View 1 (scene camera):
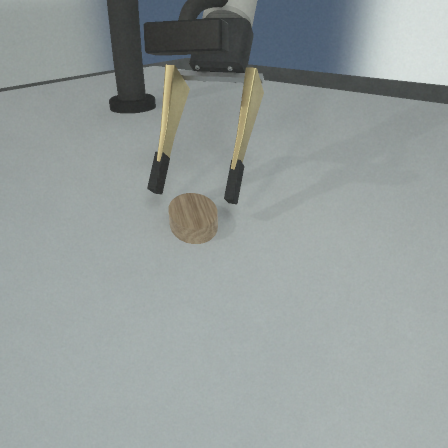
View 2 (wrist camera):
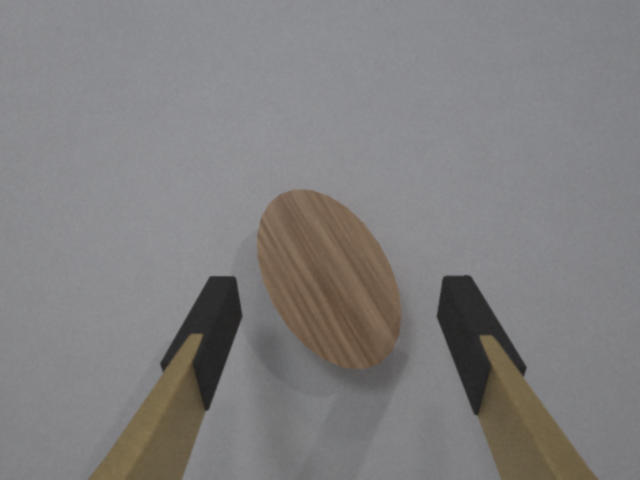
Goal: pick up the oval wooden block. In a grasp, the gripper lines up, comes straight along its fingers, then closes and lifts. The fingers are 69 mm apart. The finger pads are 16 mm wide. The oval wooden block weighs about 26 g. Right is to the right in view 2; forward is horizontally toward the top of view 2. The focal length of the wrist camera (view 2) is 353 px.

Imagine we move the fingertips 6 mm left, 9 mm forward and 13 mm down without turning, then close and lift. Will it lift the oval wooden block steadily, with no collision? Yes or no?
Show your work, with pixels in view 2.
Open fingertips: (235, 275) and (412, 275)
Their height above the table: 12 mm
Way in: clear.
The fingers overlap it by 12 mm from their tips.
Width at the pads: 51 mm
Once gripped, the pads press on it about 10° from head-on.
Weight: about 26 g
Center of mass: (327, 276)
The pads can hold that.
Answer: Yes

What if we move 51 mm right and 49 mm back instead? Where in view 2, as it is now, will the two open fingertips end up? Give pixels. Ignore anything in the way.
(393, 452) and (621, 457)
